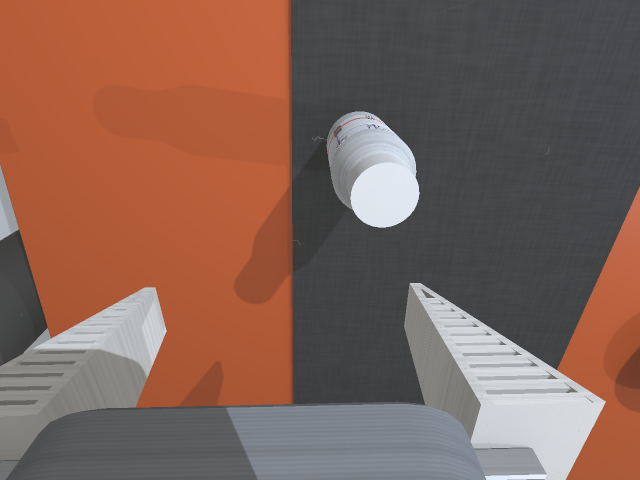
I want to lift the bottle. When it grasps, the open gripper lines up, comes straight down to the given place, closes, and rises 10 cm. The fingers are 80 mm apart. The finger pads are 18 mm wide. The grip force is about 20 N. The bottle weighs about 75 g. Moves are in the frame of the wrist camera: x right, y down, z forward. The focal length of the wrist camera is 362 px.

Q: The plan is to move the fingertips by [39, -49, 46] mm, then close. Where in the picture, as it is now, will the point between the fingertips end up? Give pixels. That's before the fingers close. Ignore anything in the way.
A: [379, 179]

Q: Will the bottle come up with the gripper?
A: Yes.
